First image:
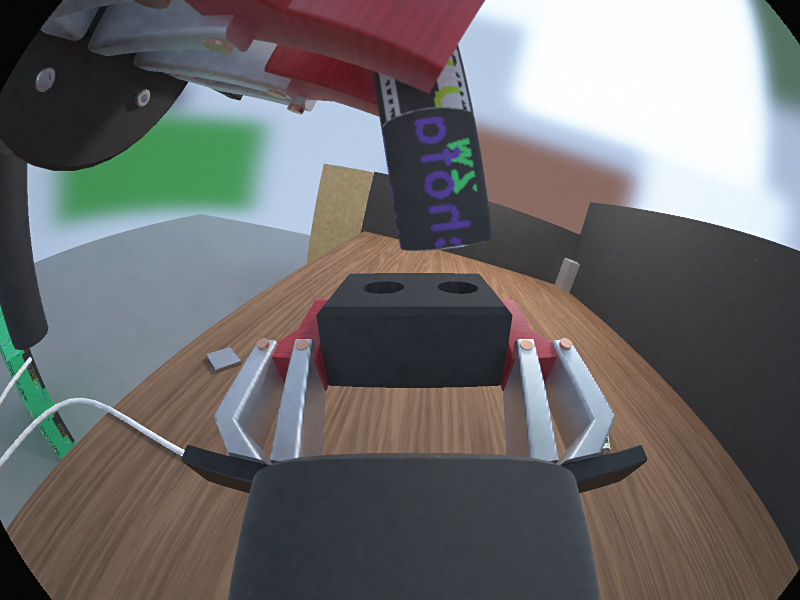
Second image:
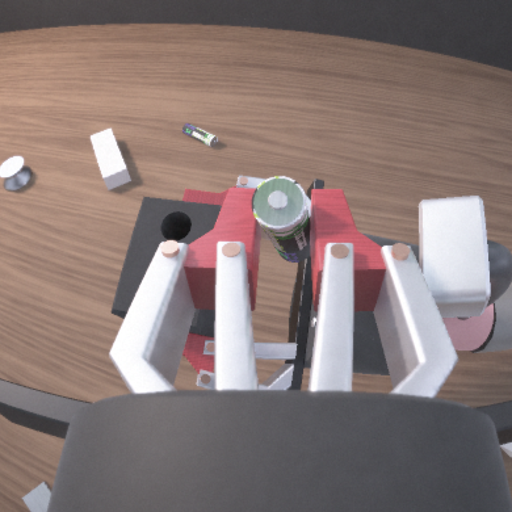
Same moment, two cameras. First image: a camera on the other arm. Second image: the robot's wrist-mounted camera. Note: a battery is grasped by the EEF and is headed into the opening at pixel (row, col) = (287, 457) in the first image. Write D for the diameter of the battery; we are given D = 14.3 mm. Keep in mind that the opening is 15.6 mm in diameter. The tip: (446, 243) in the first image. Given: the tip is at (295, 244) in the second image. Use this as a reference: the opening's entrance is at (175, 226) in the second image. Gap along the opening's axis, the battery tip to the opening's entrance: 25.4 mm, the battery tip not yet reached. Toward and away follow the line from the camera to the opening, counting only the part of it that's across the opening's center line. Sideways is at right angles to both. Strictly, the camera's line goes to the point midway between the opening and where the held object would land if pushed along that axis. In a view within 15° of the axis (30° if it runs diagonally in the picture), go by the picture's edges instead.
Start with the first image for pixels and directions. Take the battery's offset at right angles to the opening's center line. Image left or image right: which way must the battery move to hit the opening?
Image right
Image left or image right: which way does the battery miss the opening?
Image left
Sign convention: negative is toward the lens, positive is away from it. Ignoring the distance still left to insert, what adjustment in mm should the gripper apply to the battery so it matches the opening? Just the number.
60
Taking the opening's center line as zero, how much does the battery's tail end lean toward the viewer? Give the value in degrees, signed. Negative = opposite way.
-2.2
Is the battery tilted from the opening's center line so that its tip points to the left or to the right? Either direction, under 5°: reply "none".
Right
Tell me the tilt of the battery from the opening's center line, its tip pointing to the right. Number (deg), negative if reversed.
+9.0
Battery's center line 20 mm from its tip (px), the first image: (427, 118)
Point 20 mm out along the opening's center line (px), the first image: (460, 234)
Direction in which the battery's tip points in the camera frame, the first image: [0.15, 0.94, 0.30]
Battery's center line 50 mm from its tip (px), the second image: (278, 201)
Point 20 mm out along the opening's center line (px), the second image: (162, 207)
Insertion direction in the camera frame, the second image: [0.04, 0.48, 0.88]
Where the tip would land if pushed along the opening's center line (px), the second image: (295, 264)
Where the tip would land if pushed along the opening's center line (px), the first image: (440, 381)
